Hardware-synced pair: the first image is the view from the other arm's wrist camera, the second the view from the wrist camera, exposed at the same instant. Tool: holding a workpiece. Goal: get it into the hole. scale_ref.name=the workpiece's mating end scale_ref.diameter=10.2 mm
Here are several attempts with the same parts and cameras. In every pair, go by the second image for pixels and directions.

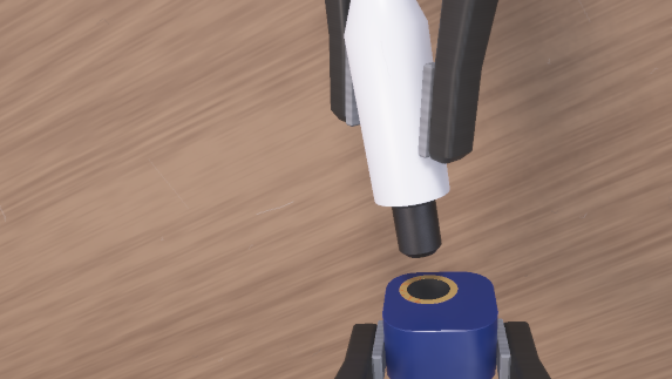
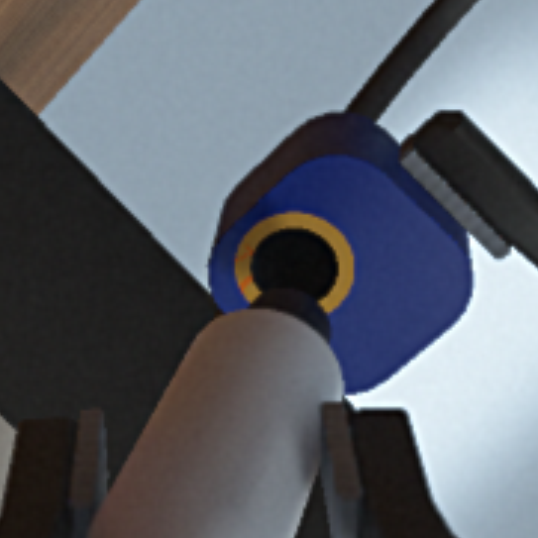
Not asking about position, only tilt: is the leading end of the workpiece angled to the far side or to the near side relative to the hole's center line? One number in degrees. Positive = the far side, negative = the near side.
-2
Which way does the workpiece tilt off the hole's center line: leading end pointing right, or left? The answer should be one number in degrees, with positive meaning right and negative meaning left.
8
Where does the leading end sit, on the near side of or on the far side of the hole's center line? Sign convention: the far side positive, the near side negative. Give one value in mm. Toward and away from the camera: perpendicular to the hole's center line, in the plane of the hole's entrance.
2
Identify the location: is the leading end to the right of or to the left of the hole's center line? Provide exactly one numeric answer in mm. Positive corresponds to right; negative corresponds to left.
0
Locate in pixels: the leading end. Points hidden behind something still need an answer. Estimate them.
[289, 322]
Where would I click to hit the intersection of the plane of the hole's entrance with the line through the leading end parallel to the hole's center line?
[294, 283]
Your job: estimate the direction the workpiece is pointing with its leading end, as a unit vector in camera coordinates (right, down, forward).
[0.29, -0.45, 0.84]

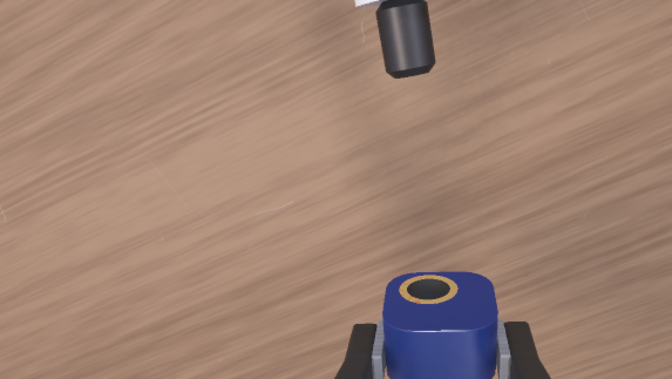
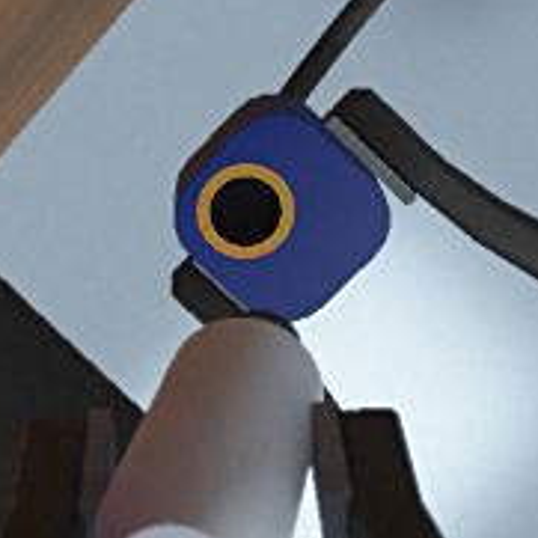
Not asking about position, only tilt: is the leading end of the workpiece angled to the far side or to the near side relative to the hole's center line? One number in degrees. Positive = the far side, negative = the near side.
0
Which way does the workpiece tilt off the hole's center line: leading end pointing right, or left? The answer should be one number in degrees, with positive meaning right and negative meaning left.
10
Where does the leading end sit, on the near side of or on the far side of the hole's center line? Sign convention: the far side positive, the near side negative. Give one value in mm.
3
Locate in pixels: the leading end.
[261, 346]
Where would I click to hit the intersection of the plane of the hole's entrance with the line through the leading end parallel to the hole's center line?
[245, 230]
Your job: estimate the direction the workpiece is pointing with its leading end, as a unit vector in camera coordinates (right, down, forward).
[0.21, -0.35, 0.91]

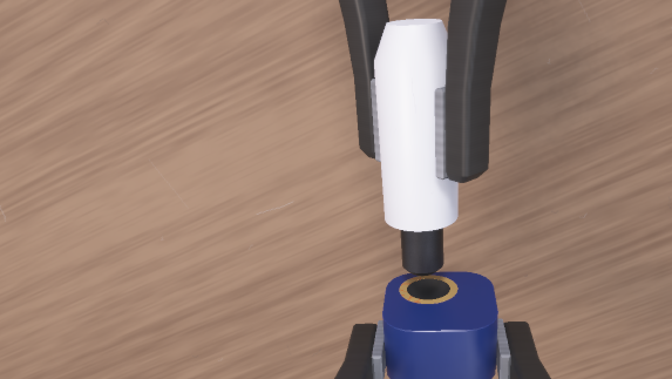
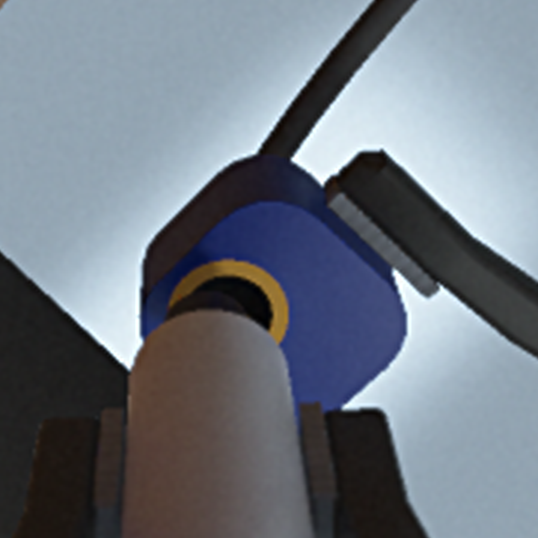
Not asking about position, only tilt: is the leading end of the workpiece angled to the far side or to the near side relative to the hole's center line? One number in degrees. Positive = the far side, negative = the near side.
-1
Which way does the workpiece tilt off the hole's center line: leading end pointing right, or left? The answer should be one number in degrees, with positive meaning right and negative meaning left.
0
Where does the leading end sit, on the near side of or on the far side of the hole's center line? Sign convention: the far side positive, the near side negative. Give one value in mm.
-1
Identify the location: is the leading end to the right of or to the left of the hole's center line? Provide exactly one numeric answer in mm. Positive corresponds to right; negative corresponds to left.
-3
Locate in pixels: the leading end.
[206, 325]
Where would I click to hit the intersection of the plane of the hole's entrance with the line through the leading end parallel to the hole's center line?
[205, 309]
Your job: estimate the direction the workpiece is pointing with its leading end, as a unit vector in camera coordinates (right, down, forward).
[0.02, -0.44, 0.90]

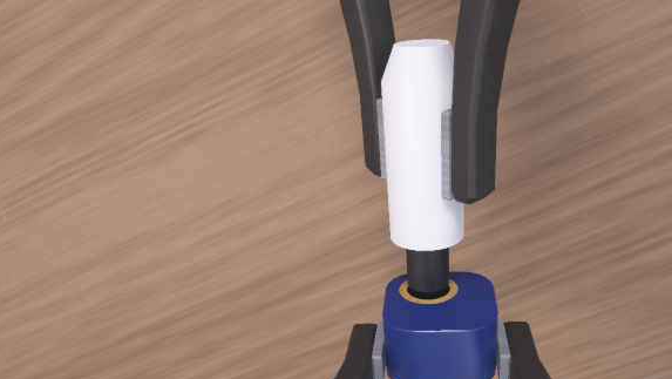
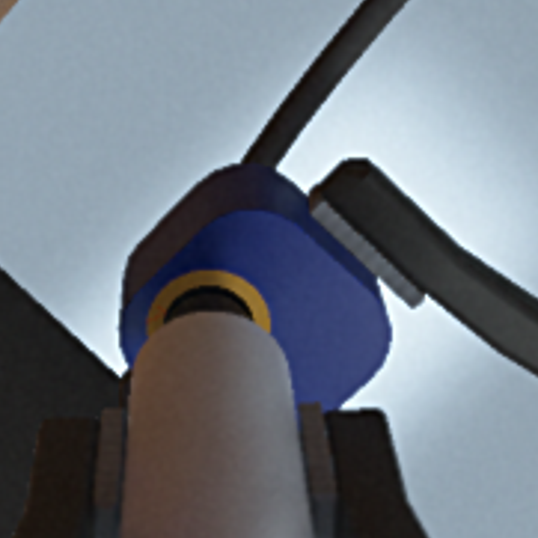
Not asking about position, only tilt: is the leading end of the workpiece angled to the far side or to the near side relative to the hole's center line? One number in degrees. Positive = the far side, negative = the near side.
0
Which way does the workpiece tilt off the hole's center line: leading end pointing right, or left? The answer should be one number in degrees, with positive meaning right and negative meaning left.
0
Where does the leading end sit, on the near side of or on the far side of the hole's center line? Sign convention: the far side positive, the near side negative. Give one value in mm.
0
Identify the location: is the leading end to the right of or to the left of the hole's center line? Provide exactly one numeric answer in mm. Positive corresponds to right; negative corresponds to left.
0
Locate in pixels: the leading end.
[208, 328]
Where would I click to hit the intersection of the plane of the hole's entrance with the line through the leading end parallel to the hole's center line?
[208, 327]
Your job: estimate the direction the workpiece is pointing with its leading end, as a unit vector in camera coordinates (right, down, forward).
[0.03, -0.43, 0.90]

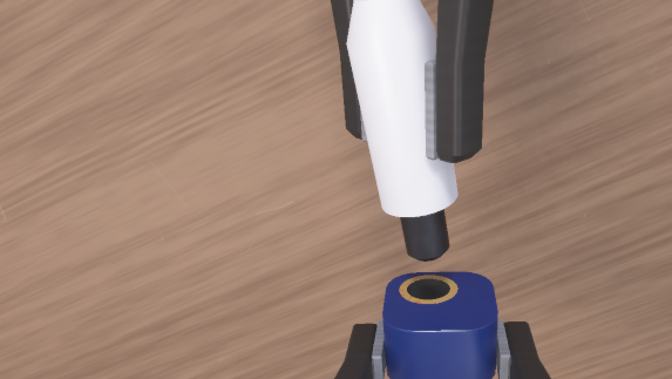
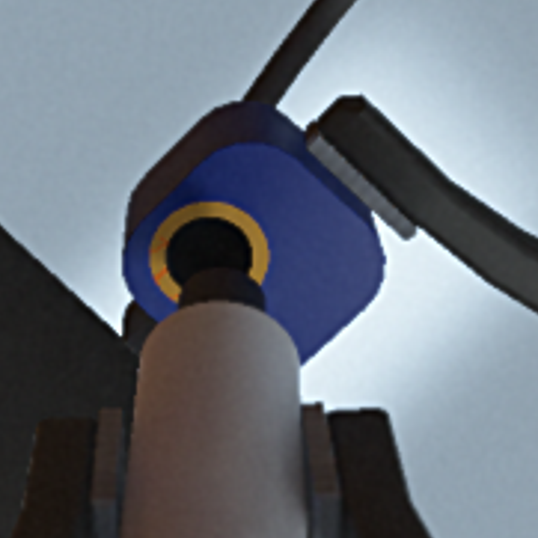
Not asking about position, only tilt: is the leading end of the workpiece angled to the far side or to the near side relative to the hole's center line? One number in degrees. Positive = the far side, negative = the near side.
-8
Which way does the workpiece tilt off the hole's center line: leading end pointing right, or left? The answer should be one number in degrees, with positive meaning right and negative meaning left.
3
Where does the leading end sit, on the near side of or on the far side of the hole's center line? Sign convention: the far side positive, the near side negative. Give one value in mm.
1
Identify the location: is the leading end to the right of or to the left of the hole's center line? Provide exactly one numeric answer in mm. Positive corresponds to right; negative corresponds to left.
1
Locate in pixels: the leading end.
[222, 298]
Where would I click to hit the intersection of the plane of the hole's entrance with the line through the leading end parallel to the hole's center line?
[220, 262]
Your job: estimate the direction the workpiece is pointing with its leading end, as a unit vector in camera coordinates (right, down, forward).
[0.07, -0.56, 0.83]
